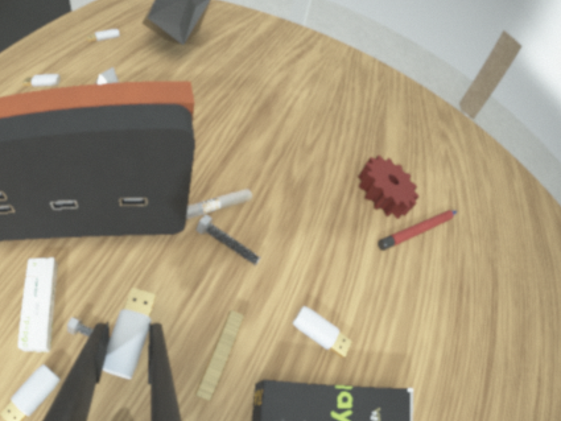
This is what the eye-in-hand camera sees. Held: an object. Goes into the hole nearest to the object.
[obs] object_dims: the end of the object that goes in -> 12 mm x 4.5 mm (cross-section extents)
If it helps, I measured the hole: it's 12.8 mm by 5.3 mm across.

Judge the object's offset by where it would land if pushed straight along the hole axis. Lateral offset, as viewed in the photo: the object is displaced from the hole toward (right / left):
Right

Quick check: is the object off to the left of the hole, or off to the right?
It's off to the right.

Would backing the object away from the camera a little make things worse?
Yes

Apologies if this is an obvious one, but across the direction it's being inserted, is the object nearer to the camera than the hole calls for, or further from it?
further

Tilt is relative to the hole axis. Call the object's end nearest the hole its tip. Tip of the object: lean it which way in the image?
Left

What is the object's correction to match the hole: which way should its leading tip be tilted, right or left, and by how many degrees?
Left, 17 degrees

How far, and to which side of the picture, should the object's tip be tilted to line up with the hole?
17° to the left
